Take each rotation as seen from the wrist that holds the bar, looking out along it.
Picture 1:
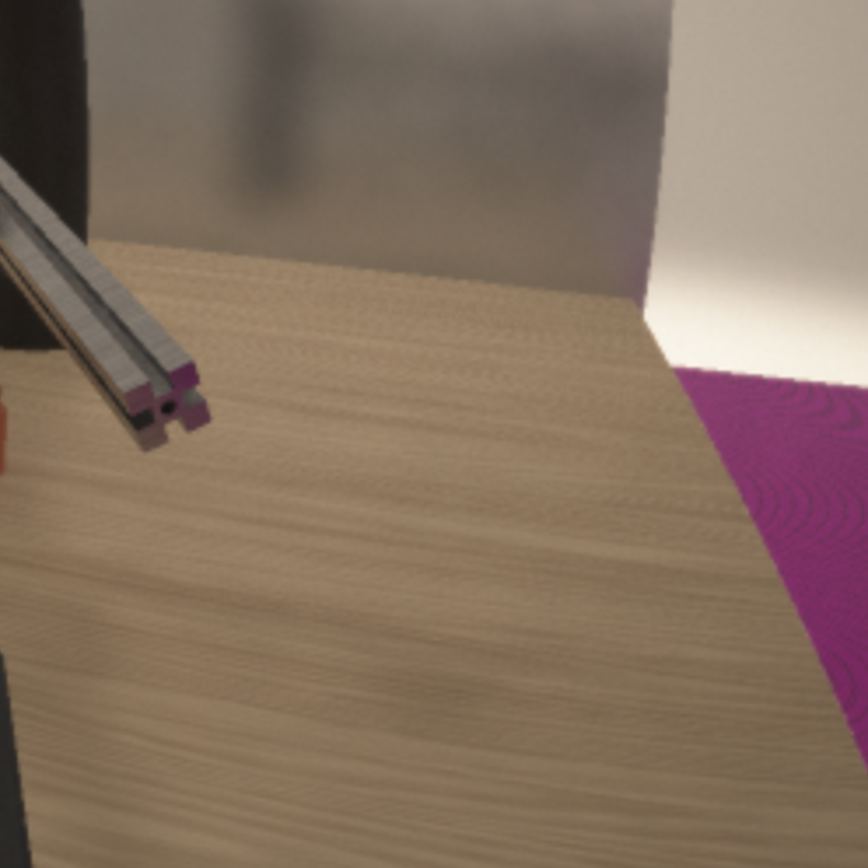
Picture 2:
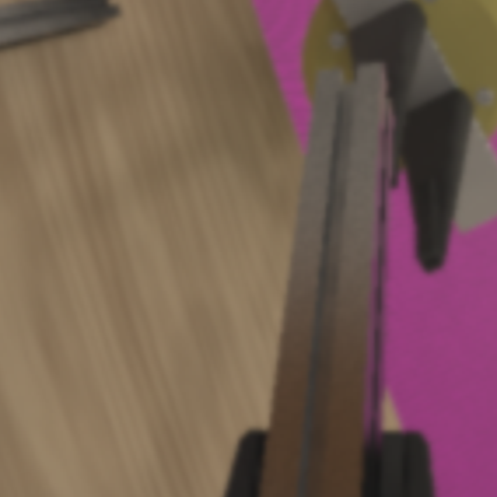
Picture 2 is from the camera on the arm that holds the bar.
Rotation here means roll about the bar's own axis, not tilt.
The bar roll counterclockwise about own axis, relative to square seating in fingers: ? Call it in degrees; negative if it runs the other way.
9
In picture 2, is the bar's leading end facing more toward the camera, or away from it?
Away
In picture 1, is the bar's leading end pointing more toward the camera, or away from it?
Toward
